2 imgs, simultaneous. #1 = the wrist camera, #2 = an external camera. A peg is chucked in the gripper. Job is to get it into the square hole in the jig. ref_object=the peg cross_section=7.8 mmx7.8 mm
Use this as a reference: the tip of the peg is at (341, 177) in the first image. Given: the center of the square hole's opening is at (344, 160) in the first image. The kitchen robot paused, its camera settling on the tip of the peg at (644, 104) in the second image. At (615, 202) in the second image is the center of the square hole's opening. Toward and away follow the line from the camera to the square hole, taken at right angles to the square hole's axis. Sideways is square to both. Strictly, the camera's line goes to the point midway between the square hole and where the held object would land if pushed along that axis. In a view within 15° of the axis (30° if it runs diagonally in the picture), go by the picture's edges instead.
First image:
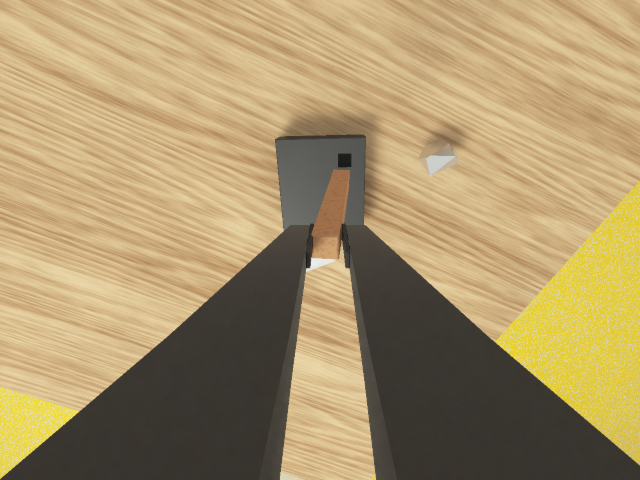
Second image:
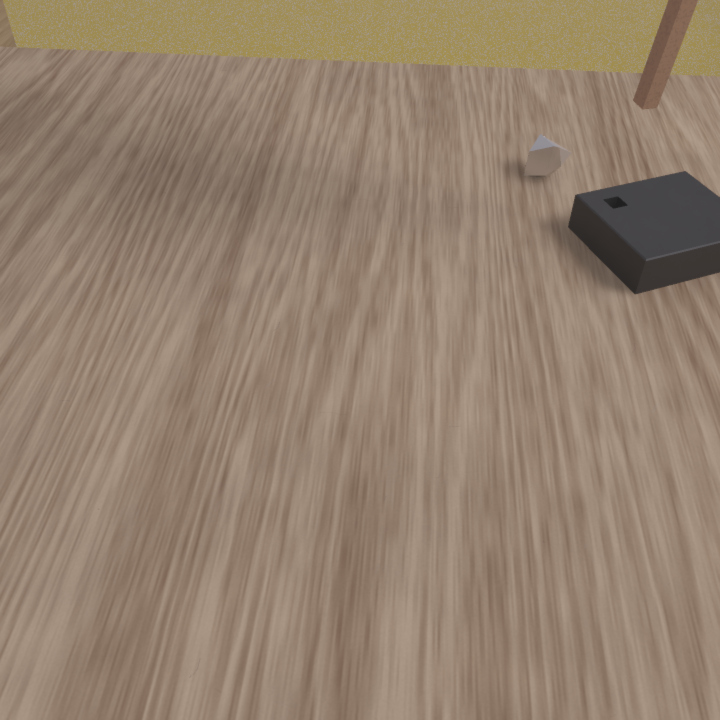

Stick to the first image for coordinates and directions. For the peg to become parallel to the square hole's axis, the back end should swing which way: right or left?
right
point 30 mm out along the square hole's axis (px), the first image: (345, 169)
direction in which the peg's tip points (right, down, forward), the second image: [-0.08, 0.69, 0.72]
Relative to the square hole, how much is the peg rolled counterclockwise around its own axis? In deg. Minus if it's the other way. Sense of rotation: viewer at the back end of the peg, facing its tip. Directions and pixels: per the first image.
-1
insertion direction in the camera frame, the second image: [-0.01, 0.72, 0.69]
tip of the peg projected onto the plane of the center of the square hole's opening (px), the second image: (617, 204)
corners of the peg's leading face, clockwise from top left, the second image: (633, 101), (646, 100), (655, 108), (642, 109)
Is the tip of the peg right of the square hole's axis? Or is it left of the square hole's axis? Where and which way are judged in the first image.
left
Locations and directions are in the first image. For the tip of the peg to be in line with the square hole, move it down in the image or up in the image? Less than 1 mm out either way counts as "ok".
ok
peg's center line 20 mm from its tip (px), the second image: (660, 61)
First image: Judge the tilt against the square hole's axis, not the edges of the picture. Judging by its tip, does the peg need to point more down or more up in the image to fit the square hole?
down
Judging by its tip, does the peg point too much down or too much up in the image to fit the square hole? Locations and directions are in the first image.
up
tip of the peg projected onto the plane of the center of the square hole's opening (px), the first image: (341, 159)
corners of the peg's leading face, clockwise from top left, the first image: (334, 170), (348, 170), (348, 184), (334, 183)
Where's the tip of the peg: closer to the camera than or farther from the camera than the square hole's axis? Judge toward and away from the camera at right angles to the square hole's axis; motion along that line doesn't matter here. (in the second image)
closer
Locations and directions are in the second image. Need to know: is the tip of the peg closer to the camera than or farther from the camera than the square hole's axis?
closer
